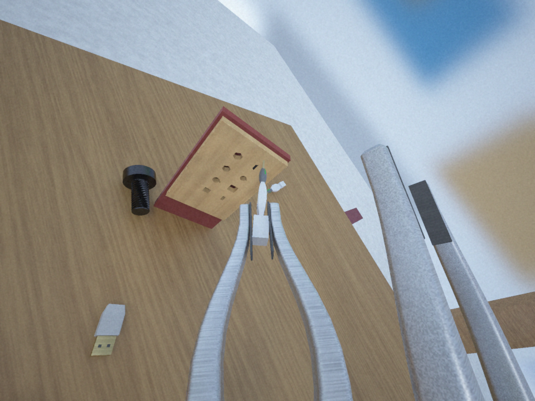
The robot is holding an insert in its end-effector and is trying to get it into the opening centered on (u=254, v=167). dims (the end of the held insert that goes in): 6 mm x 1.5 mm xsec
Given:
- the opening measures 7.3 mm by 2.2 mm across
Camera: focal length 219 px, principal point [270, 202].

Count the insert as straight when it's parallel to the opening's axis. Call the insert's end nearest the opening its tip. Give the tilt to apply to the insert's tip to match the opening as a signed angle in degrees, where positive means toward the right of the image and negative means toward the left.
-3°
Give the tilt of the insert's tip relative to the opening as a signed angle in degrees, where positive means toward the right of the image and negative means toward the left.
+3°
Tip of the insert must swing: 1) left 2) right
1
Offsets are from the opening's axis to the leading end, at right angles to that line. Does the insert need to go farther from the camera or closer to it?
Farther from the camera, by 9.0 mm.
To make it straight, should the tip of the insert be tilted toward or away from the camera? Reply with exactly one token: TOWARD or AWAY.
AWAY
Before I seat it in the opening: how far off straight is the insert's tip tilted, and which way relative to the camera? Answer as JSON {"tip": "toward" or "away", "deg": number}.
{"tip": "toward", "deg": 3}
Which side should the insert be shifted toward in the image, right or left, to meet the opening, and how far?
Left, 7.4 mm
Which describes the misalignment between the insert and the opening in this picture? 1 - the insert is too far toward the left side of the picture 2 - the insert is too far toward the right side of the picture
2
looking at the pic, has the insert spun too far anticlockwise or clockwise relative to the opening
anticlockwise
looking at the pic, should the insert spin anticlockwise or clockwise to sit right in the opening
clockwise
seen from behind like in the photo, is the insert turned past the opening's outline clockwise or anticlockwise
anticlockwise
